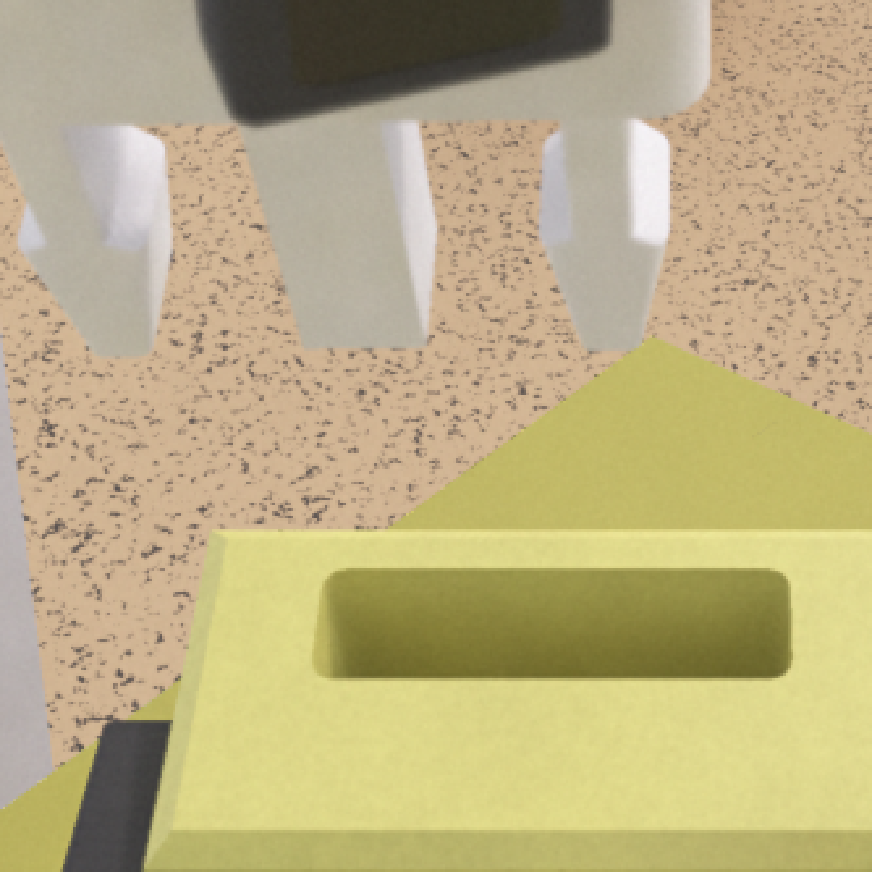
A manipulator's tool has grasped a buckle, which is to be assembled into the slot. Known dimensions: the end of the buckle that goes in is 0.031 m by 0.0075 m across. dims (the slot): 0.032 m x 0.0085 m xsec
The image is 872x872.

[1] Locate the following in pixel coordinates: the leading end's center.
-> (372, 293)
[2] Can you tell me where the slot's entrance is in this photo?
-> (554, 622)
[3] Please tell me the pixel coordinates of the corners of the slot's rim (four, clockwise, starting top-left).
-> (324, 568), (790, 568), (793, 679), (307, 679)
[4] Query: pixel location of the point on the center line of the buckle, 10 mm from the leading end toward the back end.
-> (344, 172)
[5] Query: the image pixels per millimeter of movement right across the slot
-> 14.9
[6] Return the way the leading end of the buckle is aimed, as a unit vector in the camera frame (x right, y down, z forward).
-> [0.00, 0.61, 0.79]
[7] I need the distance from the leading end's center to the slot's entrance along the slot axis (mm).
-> 39 mm
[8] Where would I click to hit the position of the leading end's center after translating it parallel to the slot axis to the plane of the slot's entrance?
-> (446, 673)
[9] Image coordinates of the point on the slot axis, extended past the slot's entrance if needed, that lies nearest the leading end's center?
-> (511, 238)
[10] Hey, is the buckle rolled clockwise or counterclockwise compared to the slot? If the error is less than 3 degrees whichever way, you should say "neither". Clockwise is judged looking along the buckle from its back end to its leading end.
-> neither
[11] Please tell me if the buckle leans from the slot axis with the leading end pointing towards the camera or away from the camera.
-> away
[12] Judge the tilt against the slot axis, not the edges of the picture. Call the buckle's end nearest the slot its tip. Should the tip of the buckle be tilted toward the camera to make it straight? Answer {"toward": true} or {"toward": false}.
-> {"toward": true}
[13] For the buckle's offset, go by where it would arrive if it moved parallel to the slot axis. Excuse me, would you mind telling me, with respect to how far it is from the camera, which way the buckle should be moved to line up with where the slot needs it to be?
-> Farther from the camera
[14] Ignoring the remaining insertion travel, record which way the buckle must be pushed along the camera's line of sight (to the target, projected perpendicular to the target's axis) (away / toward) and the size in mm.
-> Away, 2 mm
